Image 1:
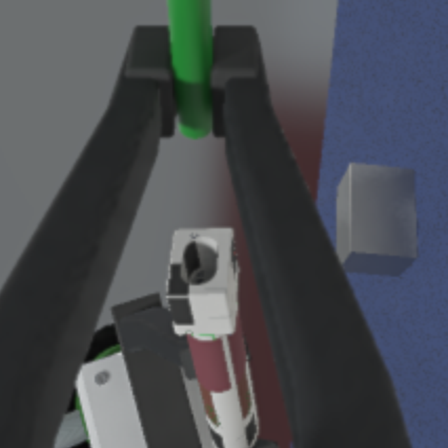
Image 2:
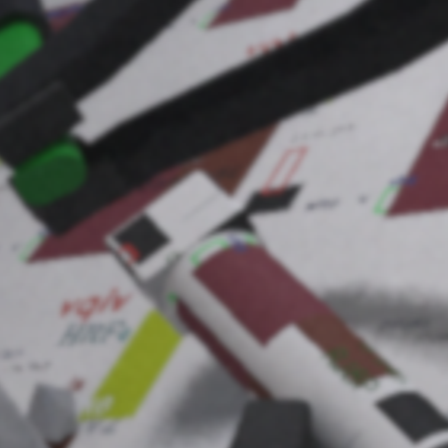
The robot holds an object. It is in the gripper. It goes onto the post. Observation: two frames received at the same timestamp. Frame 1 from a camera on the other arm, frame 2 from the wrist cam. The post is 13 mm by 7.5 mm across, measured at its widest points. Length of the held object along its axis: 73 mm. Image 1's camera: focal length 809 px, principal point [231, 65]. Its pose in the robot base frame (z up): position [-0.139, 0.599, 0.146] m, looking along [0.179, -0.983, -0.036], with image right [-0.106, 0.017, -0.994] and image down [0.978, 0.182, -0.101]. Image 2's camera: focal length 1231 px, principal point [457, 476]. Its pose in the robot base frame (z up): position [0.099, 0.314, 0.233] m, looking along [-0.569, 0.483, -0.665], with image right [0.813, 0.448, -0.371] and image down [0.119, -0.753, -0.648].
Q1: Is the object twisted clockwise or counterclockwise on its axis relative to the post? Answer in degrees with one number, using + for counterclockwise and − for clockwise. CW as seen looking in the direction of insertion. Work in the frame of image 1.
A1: 2

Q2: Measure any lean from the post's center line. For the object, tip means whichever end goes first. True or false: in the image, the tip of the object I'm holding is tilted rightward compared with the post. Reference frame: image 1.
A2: False

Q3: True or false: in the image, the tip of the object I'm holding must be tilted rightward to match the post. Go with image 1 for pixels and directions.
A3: True

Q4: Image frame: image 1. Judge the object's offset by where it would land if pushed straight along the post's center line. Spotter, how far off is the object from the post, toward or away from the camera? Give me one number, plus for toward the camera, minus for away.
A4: +17 mm

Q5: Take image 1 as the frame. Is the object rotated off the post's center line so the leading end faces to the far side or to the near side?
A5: Far side

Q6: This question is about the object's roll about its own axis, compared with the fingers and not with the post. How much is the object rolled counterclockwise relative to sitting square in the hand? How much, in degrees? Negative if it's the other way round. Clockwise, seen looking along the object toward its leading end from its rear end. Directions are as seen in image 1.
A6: 20
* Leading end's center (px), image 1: [199, 260]
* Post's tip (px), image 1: [196, 113]
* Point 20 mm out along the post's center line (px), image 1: [199, 164]
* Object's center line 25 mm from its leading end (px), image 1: [213, 325]
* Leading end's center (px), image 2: [171, 233]
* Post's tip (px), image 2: [51, 179]
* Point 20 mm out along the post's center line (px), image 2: [67, 233]
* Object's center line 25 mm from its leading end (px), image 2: [245, 307]
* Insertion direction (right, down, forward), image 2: [-0.37, -0.63, 0.68]
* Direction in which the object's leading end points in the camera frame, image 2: [-0.59, -0.57, 0.57]
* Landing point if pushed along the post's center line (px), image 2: [132, 139]
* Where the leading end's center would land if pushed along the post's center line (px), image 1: [194, 181]

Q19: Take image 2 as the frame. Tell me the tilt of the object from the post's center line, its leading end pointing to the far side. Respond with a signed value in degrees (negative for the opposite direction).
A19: -4

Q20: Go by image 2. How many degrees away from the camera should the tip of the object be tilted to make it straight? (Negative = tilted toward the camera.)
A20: 4°
